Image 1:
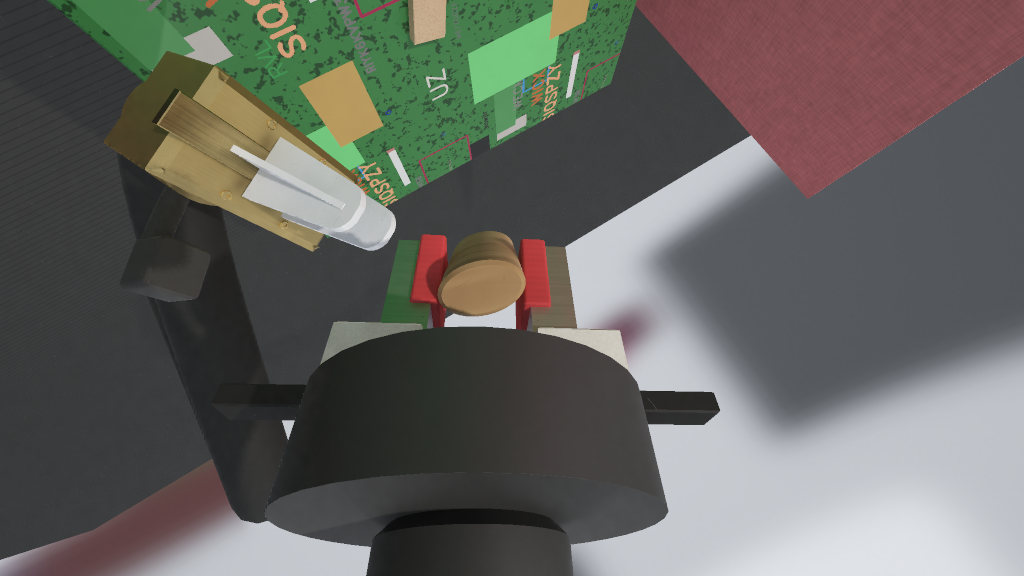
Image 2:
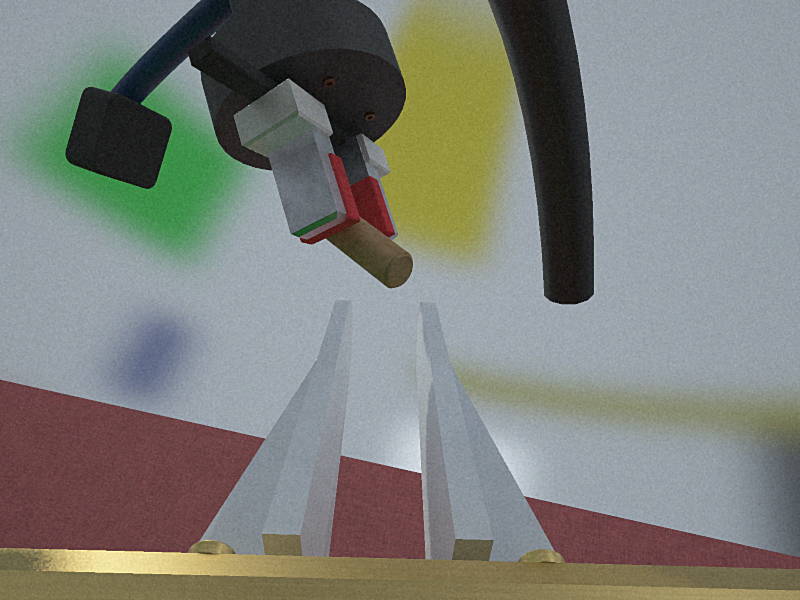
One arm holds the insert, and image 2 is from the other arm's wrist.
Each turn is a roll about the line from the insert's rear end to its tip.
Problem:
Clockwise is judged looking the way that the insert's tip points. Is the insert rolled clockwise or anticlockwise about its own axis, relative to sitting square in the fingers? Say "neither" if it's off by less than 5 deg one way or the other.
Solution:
anticlockwise
